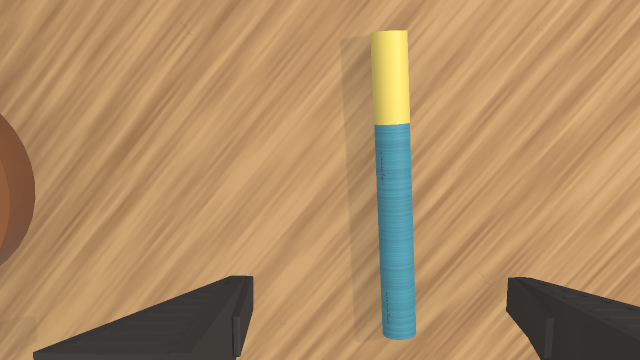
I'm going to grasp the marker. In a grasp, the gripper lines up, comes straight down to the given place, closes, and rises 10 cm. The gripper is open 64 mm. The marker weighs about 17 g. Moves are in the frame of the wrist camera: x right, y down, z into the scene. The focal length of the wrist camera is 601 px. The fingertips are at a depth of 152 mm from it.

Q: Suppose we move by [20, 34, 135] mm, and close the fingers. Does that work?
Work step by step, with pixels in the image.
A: Open fingertips: [326, 311] and [460, 312]
Their height above the table: 6 mm
Way in: clear.
The fingers overlap it by 10 mm from their tips.
Width at the pads: 15 mm
Once gripped, the pads press on it head-on.
Weight: about 17 g
Center of mass: [394, 187], 61 mm horizontally from the middle of where it's gripped
The pads can hold that.
Answer: Yes.
